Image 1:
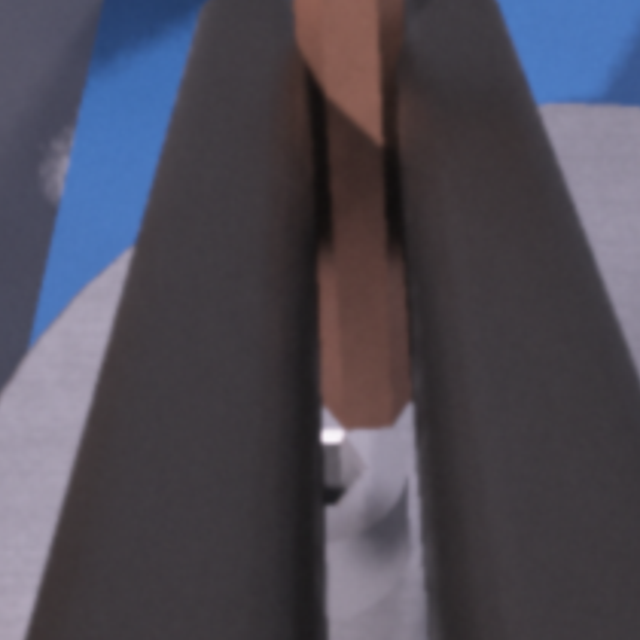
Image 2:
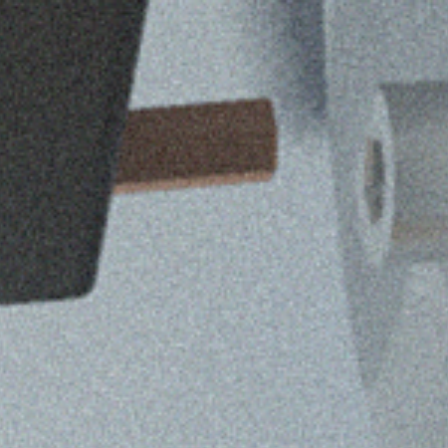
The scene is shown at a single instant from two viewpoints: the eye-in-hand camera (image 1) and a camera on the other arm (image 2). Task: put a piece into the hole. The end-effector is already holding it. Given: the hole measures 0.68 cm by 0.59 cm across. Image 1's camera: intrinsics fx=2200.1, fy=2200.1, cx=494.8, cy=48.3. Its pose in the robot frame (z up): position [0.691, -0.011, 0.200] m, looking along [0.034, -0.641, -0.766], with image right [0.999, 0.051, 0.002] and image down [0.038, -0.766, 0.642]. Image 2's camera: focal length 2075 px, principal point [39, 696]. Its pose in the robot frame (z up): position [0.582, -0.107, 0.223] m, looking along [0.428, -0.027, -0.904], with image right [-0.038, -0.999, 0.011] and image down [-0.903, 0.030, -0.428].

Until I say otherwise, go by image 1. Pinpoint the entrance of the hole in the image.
[313, 469]

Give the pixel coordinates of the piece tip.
[367, 403]

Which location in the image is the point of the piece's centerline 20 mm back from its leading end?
[357, 189]

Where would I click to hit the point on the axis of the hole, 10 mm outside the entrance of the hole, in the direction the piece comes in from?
[306, 376]

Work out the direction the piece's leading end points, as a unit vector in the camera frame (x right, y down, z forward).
[0.00, 0.79, 0.61]

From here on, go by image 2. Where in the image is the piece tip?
[273, 139]

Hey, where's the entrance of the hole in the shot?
[374, 176]

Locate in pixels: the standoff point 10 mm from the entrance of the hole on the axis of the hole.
[244, 184]

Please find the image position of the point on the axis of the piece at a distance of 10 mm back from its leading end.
[144, 150]

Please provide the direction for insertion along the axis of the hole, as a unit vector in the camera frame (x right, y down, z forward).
[1.00, -0.07, 0.05]

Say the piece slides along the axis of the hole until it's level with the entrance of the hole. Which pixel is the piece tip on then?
[365, 133]

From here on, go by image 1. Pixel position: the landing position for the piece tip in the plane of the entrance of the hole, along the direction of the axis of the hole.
[370, 469]

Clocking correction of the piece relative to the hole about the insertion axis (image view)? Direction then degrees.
CW 4.5 deg

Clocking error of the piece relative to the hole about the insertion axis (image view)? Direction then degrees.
CCW 4.5 deg

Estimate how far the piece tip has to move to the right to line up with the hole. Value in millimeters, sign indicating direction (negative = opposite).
-4

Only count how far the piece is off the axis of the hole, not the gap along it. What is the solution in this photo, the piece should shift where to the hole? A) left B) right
A

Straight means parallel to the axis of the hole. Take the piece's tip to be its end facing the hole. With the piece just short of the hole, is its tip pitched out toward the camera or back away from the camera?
Out toward the camera

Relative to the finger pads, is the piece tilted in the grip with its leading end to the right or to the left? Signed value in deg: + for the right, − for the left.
0.0

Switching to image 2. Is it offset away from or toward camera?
Away

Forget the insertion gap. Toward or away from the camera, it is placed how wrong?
Too far away from the camera
